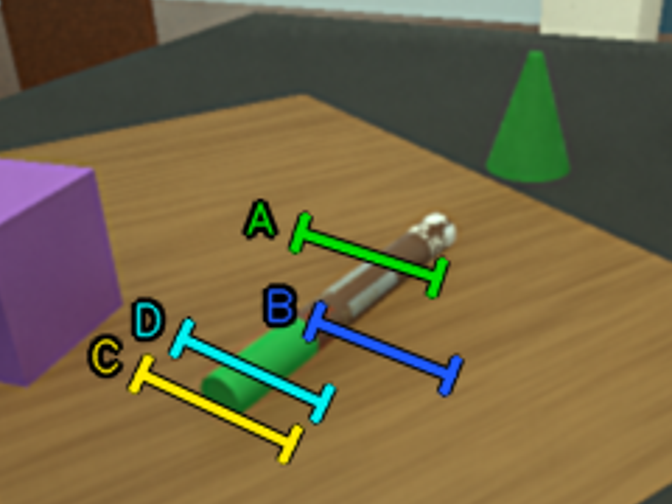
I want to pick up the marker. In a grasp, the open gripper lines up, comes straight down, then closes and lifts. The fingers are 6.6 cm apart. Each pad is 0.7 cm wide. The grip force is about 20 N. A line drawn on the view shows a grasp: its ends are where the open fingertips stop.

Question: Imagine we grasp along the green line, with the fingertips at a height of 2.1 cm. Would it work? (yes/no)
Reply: no
